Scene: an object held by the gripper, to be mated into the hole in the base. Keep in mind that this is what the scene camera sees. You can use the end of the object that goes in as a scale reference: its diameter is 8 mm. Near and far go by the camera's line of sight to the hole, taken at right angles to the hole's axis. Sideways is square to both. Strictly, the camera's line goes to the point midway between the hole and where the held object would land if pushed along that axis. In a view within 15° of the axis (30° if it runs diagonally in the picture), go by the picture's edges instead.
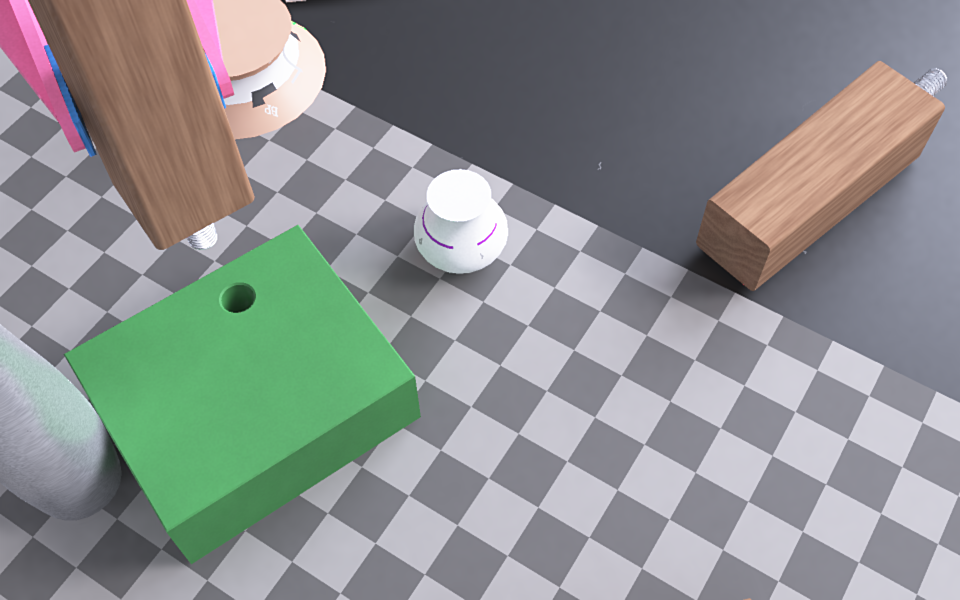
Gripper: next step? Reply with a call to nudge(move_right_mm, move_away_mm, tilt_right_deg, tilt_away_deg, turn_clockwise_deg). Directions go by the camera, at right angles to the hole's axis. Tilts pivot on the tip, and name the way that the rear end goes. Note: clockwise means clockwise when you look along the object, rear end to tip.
nudge(2.7, -5.2, 0, 0, 0)
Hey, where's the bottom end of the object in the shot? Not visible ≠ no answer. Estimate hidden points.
(203, 238)
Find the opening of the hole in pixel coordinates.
(237, 297)
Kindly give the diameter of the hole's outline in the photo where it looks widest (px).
34 px
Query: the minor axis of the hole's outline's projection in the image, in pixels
27 px
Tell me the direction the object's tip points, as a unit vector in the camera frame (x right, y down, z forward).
[0.01, 0.52, 0.86]
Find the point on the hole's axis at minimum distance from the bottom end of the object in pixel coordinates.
(218, 249)
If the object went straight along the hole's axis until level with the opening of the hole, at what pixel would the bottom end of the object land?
(222, 287)
